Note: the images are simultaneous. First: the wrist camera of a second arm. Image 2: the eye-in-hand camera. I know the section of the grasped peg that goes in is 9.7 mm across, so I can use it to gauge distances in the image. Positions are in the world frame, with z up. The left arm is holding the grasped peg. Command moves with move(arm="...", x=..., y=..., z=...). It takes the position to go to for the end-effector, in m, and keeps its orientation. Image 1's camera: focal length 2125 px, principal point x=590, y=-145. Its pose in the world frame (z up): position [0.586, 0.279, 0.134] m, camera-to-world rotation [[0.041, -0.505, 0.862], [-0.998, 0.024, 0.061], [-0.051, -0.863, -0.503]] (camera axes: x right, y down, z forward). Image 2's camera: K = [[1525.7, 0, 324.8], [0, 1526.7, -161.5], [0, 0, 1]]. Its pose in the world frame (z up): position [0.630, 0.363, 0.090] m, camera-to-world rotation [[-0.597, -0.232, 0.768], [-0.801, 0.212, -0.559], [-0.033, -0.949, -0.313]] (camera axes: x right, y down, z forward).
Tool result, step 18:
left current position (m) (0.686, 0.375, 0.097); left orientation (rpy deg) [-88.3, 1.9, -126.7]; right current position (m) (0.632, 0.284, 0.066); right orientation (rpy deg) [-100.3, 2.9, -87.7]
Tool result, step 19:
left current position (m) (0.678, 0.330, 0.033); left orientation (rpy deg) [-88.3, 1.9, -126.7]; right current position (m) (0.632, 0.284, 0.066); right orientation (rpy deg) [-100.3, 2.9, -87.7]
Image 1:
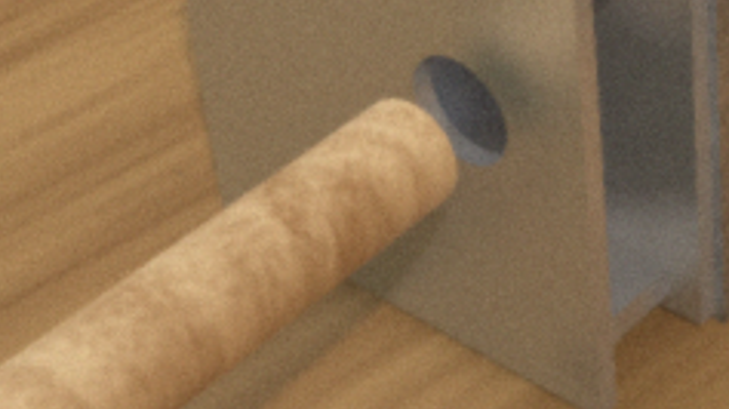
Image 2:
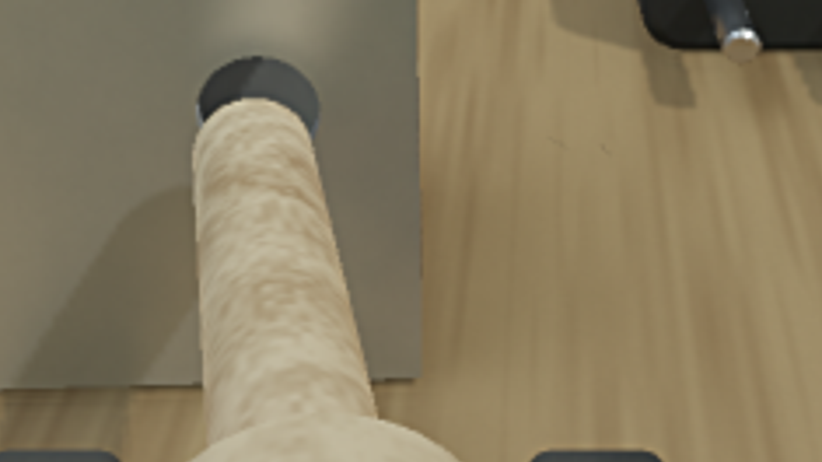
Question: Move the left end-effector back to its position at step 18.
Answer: move(arm="left", x=0.686, y=0.375, z=0.097)
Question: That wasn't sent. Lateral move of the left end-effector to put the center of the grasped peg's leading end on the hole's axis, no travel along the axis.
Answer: move(arm="left", x=0.678, y=0.330, z=0.034)
